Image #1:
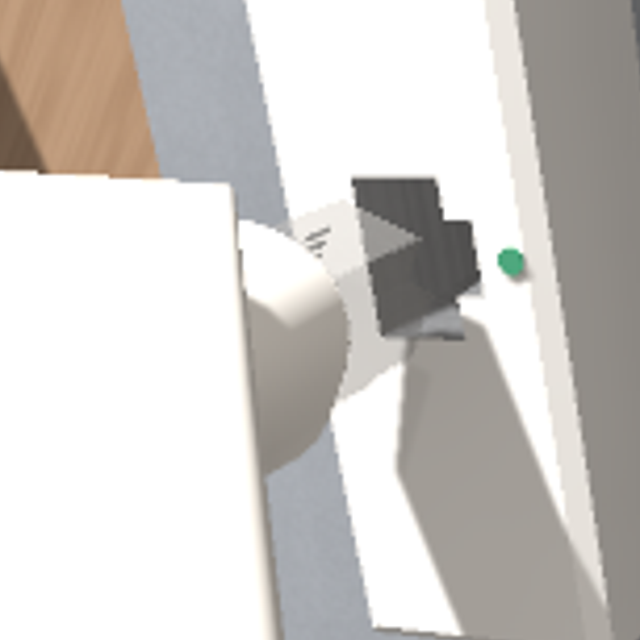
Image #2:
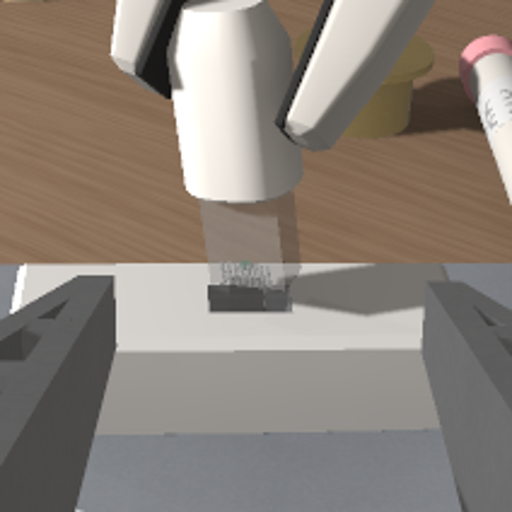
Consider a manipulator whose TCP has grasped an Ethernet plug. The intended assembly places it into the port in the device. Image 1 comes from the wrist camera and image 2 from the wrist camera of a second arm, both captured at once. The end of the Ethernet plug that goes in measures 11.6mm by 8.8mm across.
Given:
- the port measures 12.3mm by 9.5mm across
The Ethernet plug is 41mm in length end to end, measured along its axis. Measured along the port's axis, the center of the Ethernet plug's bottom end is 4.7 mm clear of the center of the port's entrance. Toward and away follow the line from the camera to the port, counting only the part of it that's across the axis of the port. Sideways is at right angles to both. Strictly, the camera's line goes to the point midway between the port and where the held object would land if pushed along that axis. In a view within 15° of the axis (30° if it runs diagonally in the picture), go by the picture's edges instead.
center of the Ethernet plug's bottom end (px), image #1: (358, 292)
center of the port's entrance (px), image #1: (408, 258)
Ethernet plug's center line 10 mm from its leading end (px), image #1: (288, 325)
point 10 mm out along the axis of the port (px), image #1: (331, 309)
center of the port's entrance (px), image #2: (249, 298)
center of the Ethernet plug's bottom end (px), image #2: (256, 277)
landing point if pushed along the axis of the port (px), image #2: (255, 304)
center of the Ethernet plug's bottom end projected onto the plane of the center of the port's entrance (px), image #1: (393, 268)
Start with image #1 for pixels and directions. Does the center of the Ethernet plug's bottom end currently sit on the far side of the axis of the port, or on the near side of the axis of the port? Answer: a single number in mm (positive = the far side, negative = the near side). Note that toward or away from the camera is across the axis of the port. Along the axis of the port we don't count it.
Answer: +2
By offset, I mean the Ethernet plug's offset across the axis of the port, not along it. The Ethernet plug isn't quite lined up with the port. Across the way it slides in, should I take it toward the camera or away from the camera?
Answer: toward
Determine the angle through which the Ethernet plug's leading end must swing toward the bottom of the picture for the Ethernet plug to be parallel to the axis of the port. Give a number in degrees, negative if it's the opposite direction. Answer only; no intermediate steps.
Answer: -4
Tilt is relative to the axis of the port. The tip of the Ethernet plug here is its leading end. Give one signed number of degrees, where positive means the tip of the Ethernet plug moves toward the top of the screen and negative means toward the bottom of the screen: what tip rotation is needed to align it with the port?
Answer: 4
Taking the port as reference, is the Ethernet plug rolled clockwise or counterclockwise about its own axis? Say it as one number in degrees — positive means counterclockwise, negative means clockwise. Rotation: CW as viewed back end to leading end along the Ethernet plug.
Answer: -26
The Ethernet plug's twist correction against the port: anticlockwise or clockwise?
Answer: The twist correction is anticlockwise.
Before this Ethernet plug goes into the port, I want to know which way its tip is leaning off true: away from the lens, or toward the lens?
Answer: Away from the lens
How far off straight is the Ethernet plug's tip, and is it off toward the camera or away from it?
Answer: 9°, away from the camera
